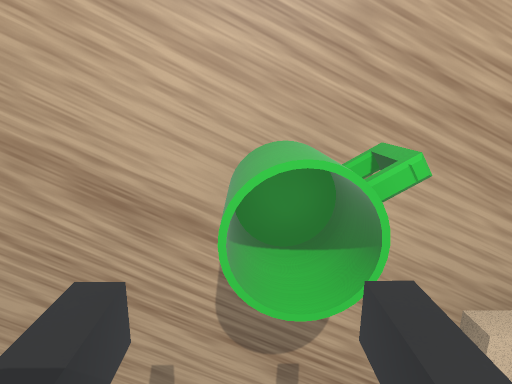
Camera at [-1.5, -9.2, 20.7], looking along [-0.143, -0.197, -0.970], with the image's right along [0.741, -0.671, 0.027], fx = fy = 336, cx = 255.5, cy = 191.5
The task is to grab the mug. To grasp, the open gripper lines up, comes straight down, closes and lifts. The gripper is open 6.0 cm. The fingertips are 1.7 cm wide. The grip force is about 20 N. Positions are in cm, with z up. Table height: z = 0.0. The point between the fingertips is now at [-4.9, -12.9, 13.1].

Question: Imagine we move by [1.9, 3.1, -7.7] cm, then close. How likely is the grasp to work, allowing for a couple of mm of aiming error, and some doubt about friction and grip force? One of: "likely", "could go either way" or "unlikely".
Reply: unlikely
